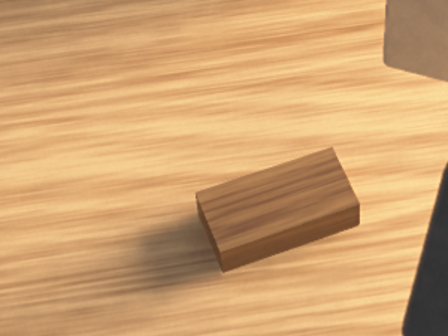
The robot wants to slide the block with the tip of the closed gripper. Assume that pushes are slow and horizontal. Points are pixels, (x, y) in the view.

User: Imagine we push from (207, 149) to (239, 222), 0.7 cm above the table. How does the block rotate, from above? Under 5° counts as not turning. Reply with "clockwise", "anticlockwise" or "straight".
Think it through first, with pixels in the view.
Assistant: In the view, it goes mostly down.
The center of mass is at (278, 209).
The push's line passes left of the center of mass.
Pushing down, left of the center of mass, turns it counterclockwise.
Answer: anticlockwise
